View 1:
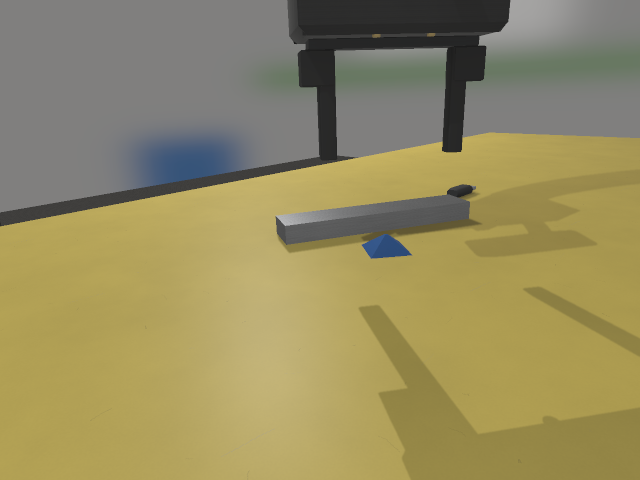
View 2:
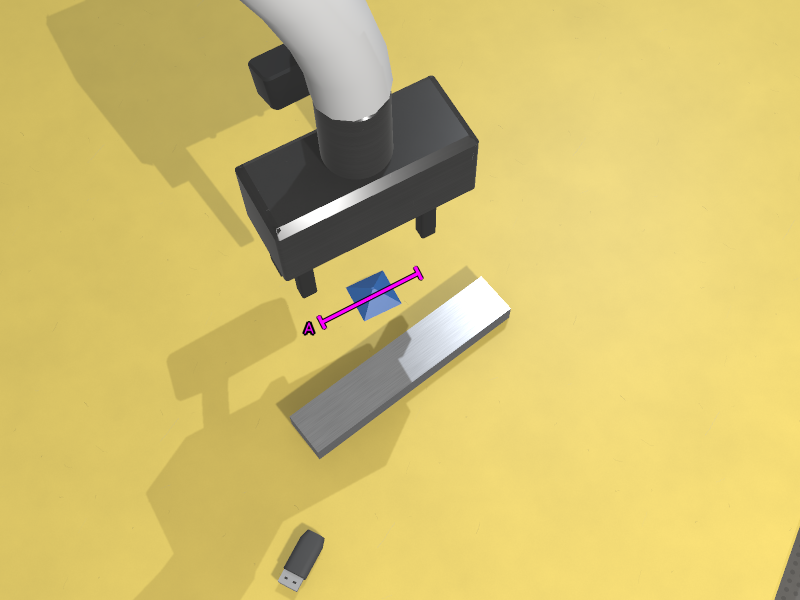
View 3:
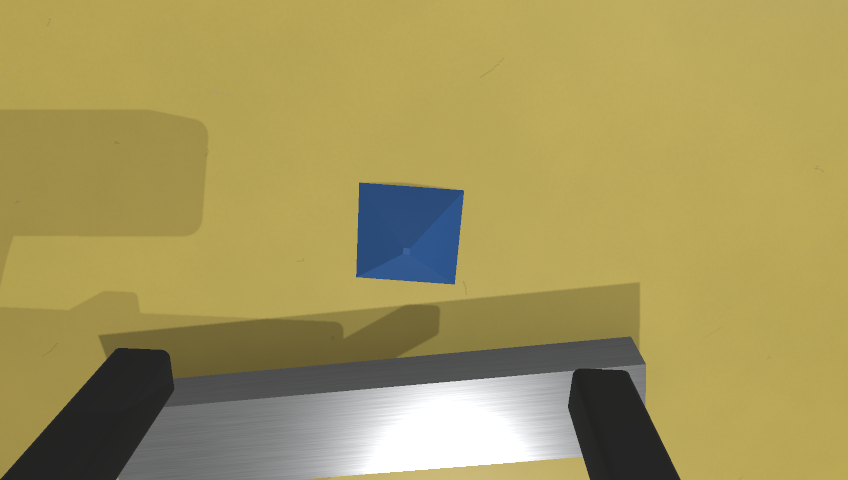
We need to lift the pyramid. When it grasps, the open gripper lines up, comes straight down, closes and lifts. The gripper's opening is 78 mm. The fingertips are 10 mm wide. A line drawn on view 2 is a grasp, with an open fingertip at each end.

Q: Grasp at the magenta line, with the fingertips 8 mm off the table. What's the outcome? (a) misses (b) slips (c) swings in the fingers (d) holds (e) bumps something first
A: b
